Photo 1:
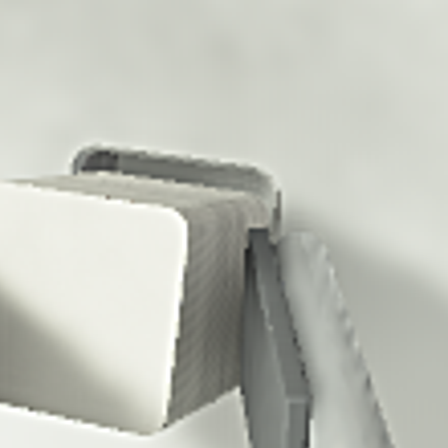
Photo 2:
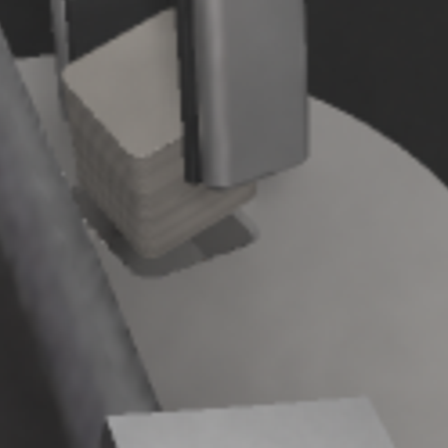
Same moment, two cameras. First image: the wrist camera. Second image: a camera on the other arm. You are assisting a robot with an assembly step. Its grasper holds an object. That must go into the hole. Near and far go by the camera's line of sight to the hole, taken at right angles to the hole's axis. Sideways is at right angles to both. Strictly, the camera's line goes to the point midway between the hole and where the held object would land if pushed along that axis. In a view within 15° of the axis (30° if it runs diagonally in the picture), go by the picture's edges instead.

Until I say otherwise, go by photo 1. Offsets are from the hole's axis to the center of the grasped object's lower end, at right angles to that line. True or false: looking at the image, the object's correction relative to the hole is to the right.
False

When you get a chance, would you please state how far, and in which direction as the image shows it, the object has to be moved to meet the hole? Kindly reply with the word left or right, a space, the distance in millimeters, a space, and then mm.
left 1.0 mm

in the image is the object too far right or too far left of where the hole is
too far right

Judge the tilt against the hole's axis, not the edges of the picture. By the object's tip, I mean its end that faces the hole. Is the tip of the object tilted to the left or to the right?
The tip is tilted to the right.

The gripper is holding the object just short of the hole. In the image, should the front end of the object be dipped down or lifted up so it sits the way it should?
up

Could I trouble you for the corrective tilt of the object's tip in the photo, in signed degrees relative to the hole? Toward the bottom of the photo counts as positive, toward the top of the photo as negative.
-17°

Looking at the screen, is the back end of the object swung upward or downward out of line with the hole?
upward
